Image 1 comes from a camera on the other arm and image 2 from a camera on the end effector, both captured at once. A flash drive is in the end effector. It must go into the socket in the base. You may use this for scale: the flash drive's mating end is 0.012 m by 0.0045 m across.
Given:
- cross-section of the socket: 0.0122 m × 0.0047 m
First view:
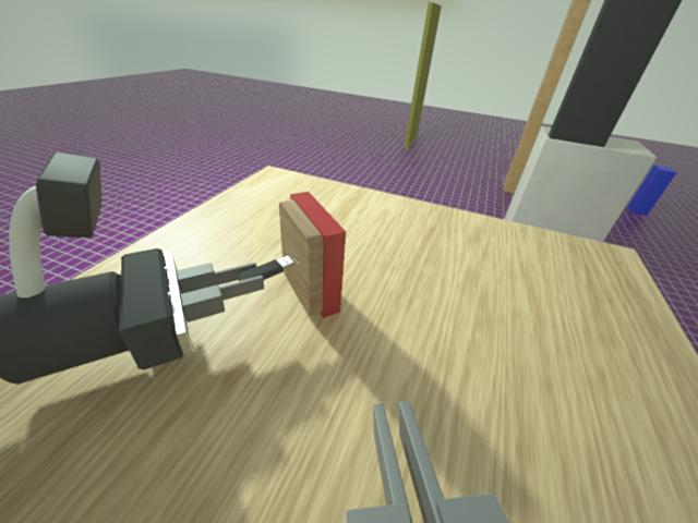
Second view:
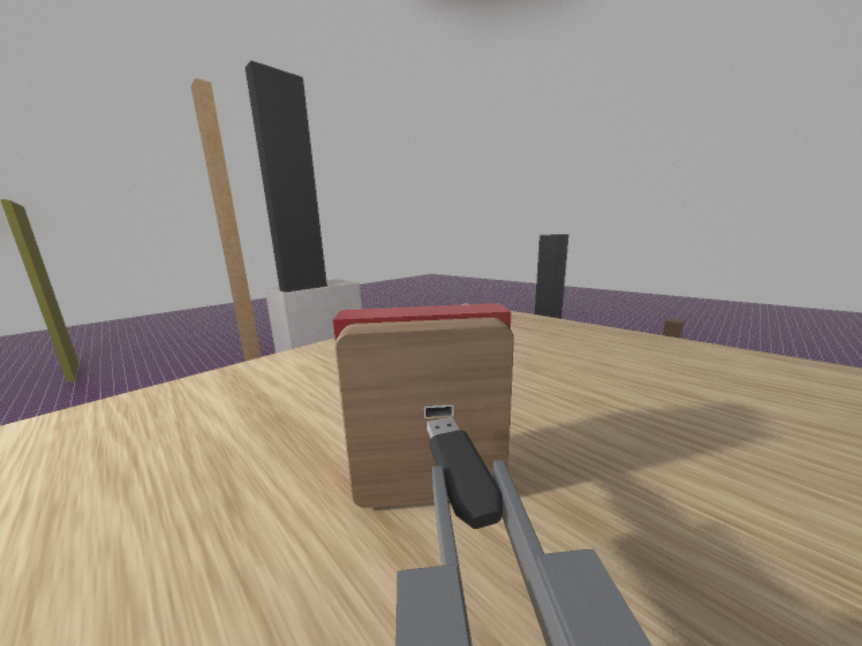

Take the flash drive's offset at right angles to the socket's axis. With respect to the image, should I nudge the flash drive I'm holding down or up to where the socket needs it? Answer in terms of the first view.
up

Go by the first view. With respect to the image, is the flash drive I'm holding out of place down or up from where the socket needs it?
down

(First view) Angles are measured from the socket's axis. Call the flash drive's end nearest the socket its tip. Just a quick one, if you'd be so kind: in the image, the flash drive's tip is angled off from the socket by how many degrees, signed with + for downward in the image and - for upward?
-8°

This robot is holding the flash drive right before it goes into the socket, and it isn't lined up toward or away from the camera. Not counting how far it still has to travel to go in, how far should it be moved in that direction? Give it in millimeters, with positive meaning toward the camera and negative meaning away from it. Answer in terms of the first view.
+1.9 mm

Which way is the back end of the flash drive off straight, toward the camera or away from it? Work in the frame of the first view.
Toward the camera, by 7°.
